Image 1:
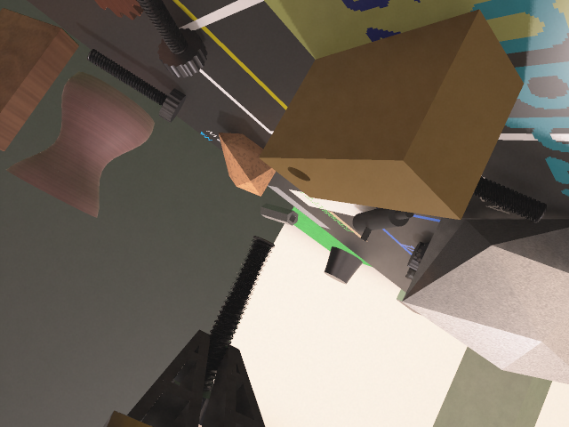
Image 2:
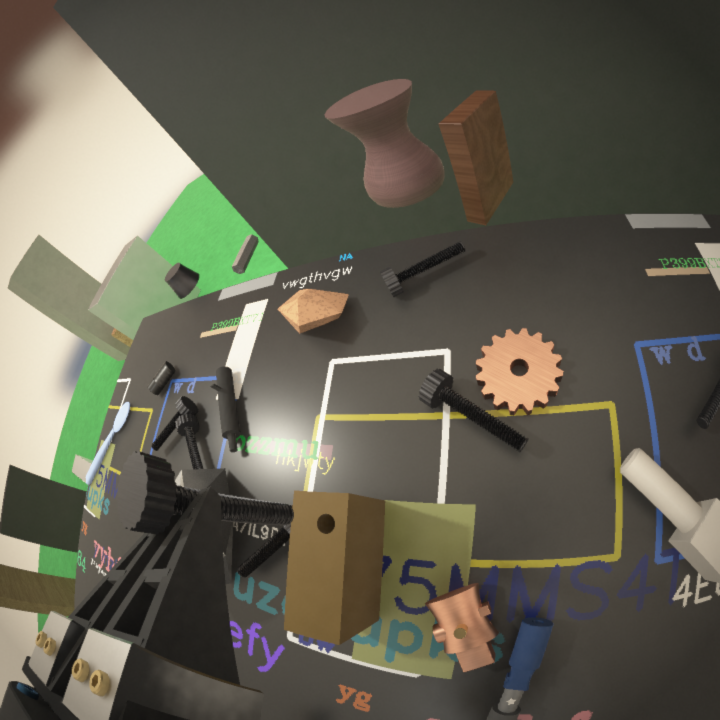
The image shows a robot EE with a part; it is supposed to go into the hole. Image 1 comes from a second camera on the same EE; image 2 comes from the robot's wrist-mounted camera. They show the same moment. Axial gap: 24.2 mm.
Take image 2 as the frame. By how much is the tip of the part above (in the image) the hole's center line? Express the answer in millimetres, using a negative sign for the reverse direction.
2.3

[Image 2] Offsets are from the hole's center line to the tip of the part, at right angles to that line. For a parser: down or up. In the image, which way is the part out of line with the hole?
up

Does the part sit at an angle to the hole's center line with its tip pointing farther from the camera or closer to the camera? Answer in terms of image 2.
closer

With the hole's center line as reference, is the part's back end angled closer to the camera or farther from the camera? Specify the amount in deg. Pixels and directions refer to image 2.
4.5 degrees farther

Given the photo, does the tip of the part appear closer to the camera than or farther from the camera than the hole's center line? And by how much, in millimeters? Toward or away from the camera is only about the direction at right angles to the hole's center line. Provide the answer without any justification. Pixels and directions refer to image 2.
2.1 mm farther

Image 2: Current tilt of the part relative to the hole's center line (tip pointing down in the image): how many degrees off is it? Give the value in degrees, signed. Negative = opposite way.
-1.3

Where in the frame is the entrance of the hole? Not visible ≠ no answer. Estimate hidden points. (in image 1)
(298, 174)

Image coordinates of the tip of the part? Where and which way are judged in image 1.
(264, 240)

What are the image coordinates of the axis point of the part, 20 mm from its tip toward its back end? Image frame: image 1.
(238, 297)

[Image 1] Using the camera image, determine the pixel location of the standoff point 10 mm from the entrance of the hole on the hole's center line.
(284, 200)

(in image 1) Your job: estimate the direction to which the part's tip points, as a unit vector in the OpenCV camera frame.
[0.40, -0.90, 0.15]

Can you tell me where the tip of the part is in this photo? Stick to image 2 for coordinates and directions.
(286, 514)

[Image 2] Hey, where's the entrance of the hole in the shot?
(325, 523)

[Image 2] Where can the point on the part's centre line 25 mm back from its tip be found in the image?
(229, 508)

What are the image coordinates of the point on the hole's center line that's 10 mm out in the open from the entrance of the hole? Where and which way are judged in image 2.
(312, 523)

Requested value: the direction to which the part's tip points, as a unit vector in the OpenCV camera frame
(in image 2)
[0.48, 0.41, 0.77]

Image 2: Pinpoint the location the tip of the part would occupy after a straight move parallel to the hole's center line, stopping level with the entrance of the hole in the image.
(321, 518)

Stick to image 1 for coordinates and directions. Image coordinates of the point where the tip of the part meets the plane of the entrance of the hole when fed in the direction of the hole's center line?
(299, 177)

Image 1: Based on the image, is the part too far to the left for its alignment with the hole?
No

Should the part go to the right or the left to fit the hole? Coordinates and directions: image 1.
It should go to the left.
